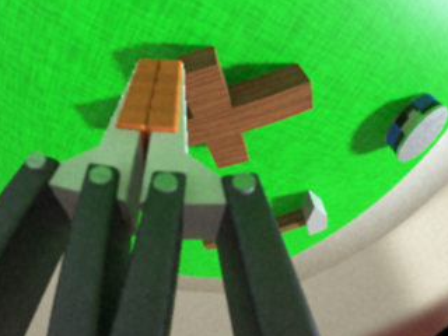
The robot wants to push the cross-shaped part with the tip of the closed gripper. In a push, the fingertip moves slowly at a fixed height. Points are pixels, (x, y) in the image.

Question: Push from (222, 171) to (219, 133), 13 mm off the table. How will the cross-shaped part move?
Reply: It slides along with almost no turn.
